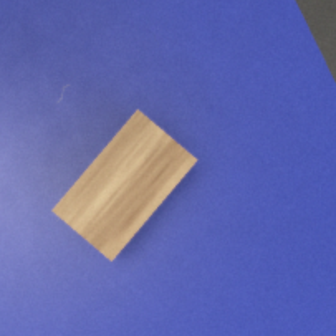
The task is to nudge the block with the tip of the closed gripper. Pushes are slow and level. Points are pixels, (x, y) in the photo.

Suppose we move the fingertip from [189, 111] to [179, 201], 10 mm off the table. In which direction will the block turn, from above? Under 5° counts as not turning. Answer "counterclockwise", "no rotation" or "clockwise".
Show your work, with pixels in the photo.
In the photo, it goes mostly down.
The center of mass is at [125, 186].
The push's line passes right of the center of mass.
Pushing down, right of the center of mass, turns it clockwise.
Answer: clockwise
